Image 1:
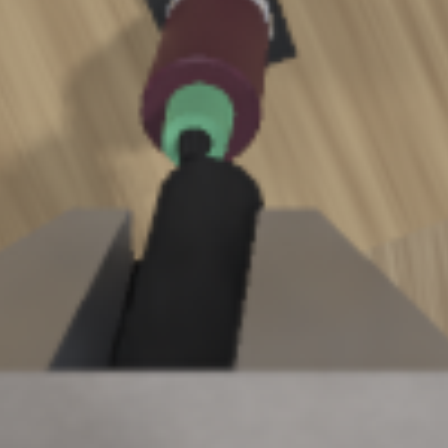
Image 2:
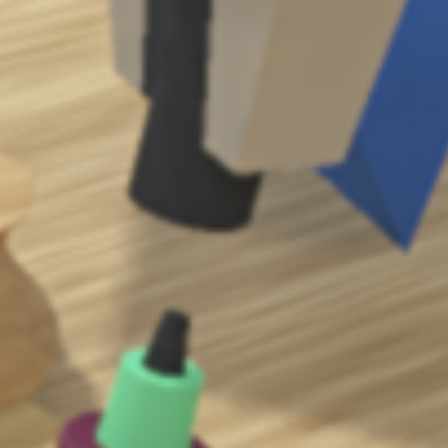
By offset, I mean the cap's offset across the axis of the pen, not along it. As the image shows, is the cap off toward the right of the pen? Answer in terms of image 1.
Yes
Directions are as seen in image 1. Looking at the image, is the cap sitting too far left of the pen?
No
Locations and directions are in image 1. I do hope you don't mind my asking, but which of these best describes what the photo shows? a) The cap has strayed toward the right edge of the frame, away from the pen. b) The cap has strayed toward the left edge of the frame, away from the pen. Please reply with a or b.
a
